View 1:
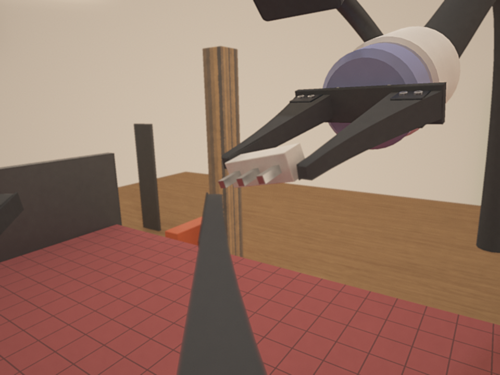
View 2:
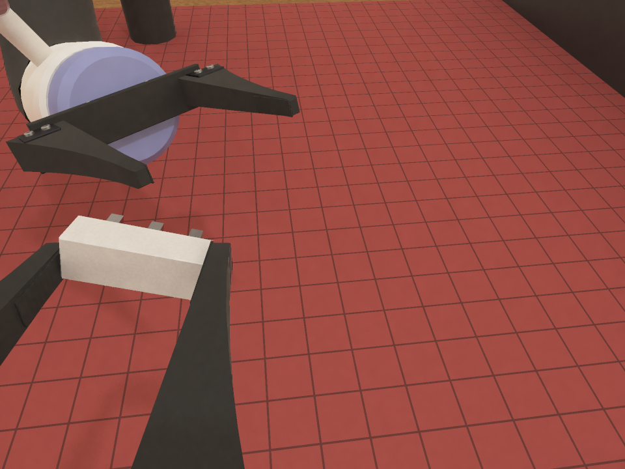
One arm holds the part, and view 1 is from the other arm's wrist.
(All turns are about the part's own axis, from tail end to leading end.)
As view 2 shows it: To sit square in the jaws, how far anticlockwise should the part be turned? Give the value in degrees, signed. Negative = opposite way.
13
